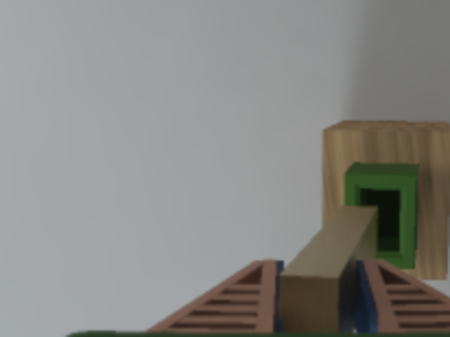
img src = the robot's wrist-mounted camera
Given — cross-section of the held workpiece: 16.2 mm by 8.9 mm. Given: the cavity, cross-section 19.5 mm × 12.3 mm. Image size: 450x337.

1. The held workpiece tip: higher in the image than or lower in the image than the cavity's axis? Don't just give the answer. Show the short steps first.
Tip at (359, 238), cavity at (379, 221)
Gap along the axis ≈ 42.3 mm
Pushed straight in, it lands at (372, 210)
Its miss has a component of 11.0 px toward the top of the picture
Scale that way ≈ 3.23 px/mm
Offset = 11.0 / 3.23 = 3.4 mm
Final answer: Higher

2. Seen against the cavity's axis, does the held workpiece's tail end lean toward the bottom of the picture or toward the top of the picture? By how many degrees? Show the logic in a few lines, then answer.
Tip at (359, 238)
50 mm back along its center line: (334, 281)
If it were straight, that would be at (333, 291)
The difference has a component of 9.4 px toward the top of the picture
At about 5.07 px/mm, that's 9.4 / 5.07 = 1.9 mm
Its tail end leans asin(1.9 / 50) = 2° that way, so its tip points toward the bottom of the picture
Final answer: Up, 2°

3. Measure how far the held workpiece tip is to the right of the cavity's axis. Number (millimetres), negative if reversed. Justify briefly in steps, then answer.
Tip at (359, 238), cavity at (379, 221)
Gap along the axis ≈ 42.3 mm
Pushed straight in, it lands at (372, 210)
Its miss has a component of 7.7 px to the left
Scale that way ≈ 3.26 px/mm
Offset = 7.7 / 3.26 = 2.4 mm
Final answer: -2.4

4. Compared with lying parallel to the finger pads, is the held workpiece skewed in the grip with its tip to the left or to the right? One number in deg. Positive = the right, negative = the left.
10
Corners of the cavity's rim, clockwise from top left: (360, 189), (400, 190), (399, 253), (359, 251)
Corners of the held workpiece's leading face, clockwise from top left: (342, 205), (377, 207), (375, 270), (340, 268)
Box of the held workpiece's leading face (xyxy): [340, 205, 377, 270]
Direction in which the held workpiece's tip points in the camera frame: [0.18, -0.14, 0.97]
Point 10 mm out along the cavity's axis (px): (377, 227)
